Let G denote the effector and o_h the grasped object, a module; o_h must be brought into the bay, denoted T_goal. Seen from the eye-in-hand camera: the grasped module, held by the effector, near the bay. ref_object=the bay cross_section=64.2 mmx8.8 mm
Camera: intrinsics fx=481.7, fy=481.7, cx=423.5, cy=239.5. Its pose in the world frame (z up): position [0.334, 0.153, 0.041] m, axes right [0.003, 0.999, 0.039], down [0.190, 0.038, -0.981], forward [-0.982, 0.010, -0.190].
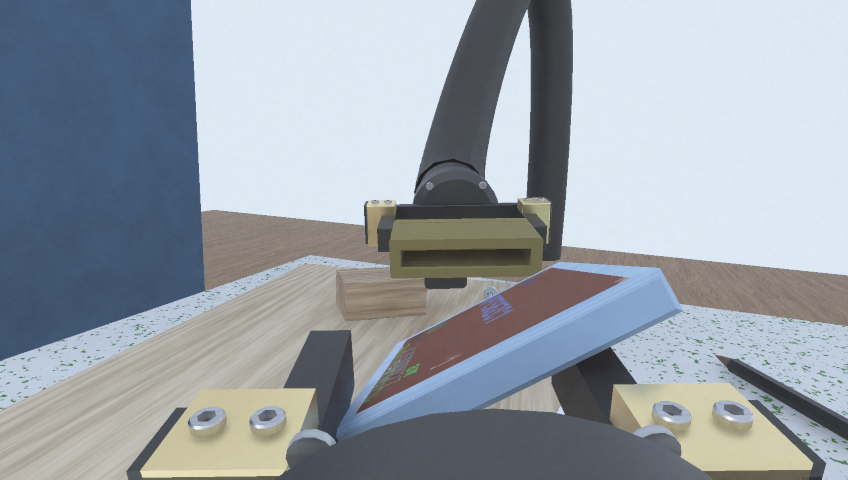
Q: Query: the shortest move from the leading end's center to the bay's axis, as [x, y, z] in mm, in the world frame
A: [-0.4, 0.2, -4.1]

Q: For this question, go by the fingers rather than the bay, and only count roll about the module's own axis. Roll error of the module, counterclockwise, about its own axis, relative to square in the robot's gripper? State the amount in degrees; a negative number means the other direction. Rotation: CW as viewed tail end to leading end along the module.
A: 26

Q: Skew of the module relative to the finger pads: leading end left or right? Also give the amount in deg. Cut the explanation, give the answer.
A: 4° right

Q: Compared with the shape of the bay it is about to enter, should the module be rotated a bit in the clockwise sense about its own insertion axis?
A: Yes

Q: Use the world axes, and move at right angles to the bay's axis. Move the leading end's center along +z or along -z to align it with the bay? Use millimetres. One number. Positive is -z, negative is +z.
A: 4.1

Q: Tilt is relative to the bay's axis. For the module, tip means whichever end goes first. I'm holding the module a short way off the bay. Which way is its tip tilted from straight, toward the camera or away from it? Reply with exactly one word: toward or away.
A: away

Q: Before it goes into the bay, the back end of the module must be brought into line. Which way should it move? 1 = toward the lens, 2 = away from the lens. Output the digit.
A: 2

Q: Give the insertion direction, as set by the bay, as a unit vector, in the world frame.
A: [-0.99, 0.00, 0.10]

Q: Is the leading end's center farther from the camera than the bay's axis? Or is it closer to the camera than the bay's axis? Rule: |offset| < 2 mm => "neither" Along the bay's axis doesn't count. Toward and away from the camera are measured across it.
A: Closer

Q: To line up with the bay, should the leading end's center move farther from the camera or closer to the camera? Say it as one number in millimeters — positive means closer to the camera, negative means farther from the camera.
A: -4.0

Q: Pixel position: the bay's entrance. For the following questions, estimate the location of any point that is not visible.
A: [466, 258]

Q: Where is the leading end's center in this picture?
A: [482, 313]

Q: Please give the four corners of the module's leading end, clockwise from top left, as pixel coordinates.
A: [402, 344], [557, 266], [564, 281], [409, 358]

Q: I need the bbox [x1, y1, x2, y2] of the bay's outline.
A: [401, 249, 531, 267]

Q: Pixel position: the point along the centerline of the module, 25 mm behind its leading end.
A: [485, 322]

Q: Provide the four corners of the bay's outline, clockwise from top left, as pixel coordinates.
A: [401, 251], [531, 249], [530, 265], [401, 267]

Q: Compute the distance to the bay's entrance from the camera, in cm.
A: 24.0 cm

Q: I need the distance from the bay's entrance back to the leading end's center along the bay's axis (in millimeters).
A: 70.5

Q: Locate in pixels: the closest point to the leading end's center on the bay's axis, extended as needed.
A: [482, 323]

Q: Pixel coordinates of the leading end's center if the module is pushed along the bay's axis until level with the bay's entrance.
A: [466, 250]
